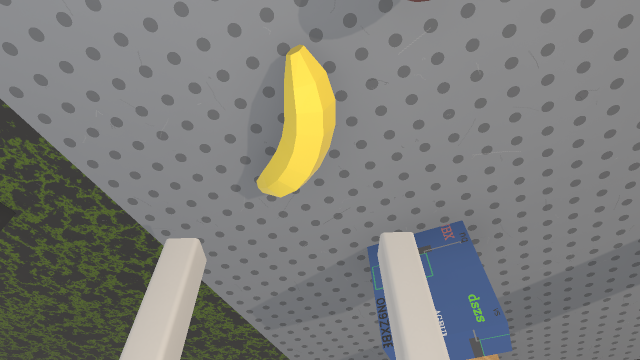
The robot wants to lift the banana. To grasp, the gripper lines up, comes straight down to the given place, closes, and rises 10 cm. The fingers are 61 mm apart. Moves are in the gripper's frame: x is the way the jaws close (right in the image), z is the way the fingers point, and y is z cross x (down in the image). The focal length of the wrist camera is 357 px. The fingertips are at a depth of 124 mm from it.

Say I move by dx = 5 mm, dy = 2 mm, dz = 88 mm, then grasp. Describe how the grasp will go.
The fingers miss it, and close on air.

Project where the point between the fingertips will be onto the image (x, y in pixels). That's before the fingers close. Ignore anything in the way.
(307, 120)

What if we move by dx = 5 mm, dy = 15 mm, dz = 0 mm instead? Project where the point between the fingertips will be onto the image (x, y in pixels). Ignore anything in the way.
(307, 273)

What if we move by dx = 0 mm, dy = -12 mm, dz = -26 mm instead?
(284, 297)

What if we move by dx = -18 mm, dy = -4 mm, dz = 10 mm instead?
(242, 221)

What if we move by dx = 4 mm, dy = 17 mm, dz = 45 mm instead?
(304, 196)

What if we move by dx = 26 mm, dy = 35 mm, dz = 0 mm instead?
(360, 300)

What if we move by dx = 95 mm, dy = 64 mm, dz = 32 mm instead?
(480, 272)

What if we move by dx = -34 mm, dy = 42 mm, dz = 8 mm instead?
(221, 296)

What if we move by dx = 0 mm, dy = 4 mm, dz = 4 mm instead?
(292, 246)
